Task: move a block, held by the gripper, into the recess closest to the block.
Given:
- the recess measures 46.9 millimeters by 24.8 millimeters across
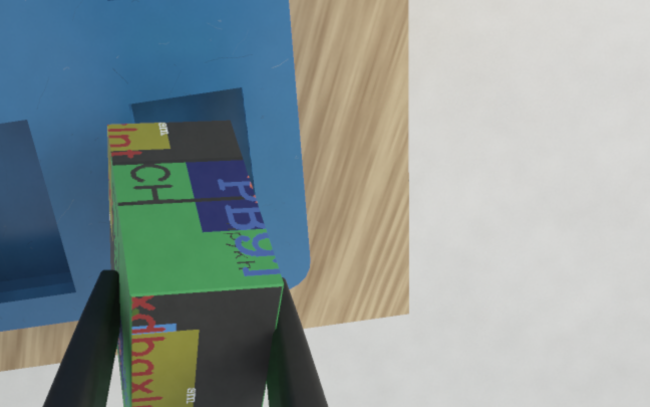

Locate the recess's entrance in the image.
(200, 190)

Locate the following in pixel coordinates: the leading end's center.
(166, 213)

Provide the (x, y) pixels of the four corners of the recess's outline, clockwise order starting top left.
(128, 104), (242, 87), (264, 265), (165, 279)

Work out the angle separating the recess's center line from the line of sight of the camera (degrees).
29

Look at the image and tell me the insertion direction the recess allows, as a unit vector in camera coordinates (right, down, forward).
[-0.06, -0.56, 0.83]

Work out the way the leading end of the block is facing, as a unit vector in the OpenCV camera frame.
[-0.17, -0.68, 0.72]

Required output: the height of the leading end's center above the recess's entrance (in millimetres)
15

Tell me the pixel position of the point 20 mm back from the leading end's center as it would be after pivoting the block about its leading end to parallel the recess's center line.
(166, 266)

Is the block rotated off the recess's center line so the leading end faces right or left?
left

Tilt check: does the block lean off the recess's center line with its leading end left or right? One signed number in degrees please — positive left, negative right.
6

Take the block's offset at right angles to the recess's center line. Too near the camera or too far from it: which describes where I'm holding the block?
Too near the camera.

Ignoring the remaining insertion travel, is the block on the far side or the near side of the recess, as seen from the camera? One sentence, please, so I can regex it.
It is on the near side.

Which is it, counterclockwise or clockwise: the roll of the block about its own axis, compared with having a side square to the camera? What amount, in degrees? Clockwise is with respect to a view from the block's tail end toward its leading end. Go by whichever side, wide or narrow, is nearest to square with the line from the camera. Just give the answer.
10 degrees clockwise

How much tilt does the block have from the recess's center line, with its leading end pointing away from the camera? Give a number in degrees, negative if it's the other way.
-9

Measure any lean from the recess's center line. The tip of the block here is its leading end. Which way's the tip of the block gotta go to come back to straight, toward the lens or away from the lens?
Away

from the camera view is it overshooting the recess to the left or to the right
to the left

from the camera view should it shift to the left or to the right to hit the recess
to the right

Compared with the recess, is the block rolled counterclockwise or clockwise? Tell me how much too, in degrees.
11 degrees clockwise

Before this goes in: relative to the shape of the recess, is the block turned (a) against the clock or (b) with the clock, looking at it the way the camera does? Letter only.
b

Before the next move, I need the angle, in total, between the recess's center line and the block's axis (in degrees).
11
